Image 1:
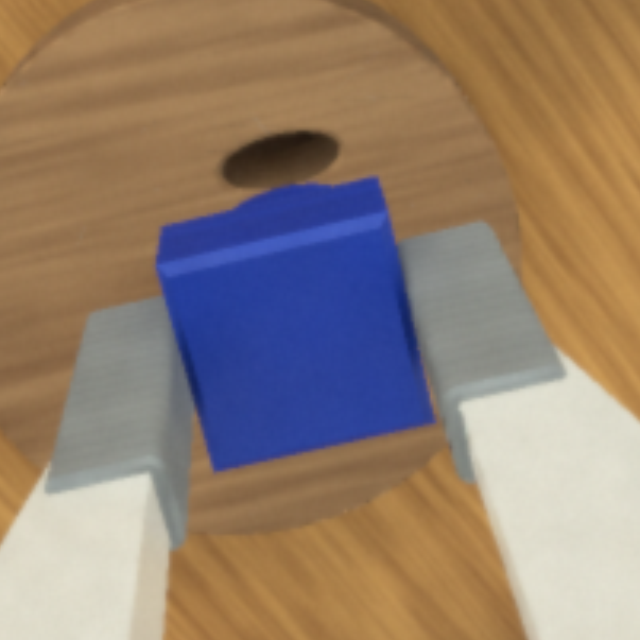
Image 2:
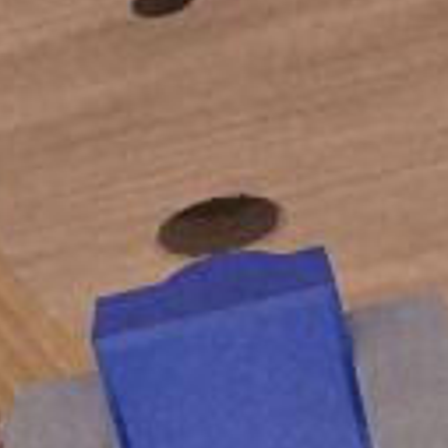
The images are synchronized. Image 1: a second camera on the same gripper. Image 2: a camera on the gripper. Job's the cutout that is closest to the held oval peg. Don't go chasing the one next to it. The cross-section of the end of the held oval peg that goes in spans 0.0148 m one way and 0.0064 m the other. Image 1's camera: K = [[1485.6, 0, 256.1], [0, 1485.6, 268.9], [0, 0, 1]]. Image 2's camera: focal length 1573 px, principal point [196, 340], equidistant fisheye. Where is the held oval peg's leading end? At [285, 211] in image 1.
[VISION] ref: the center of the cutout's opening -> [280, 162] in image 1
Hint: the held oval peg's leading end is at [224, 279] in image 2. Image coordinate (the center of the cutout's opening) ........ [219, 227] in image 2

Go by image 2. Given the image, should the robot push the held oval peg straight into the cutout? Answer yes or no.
Yes. It's lined up and straight, so slide it straight in.
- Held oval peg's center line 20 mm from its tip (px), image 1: [291, 270]
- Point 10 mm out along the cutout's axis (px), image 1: [283, 184]
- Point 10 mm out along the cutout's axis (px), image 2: [221, 251]
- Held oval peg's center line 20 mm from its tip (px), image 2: [232, 343]
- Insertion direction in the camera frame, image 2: [-0.01, -0.34, 0.94]
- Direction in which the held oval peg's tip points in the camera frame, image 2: [-0.02, -0.34, 0.94]
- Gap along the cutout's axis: 20.7 mm
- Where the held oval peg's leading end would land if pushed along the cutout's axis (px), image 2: [219, 227]
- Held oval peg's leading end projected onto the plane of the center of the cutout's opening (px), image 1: [280, 162]
